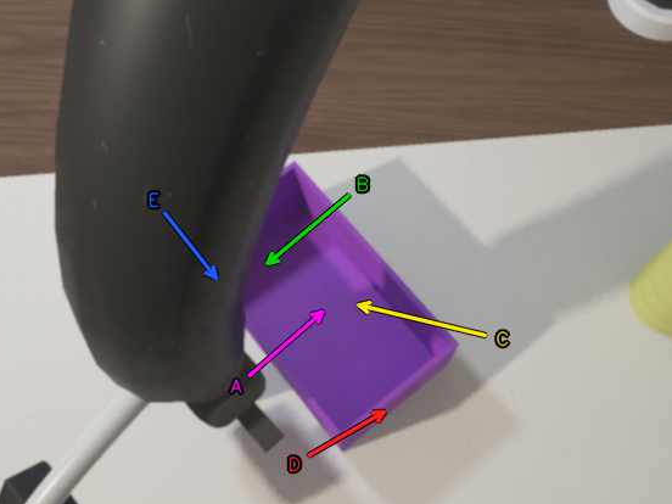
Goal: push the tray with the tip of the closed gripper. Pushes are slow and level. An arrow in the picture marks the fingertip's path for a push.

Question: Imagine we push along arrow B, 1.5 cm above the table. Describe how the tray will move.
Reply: It slides, and turns counterclockwise by about 30° (seen from above).
